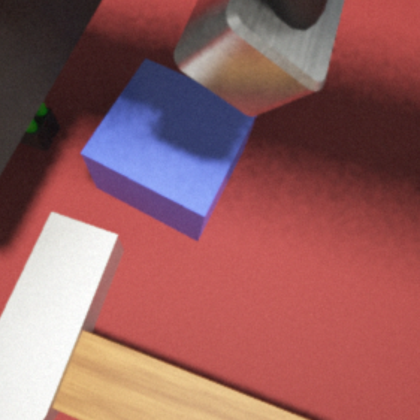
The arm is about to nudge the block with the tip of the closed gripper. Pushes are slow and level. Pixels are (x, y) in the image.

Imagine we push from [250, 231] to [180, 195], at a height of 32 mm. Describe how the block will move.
It slides, and turns clockwise by about 25° (seen from above).
